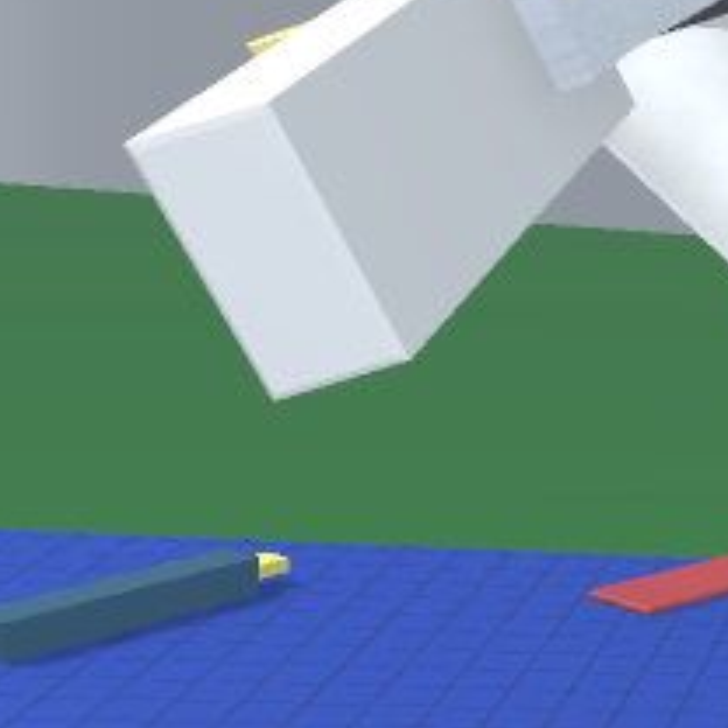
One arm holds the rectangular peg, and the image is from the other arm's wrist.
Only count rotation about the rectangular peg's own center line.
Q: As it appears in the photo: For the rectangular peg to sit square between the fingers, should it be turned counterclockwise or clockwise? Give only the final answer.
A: counterclockwise

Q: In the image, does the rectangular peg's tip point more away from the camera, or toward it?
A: toward

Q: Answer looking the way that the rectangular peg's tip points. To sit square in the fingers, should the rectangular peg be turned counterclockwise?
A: no
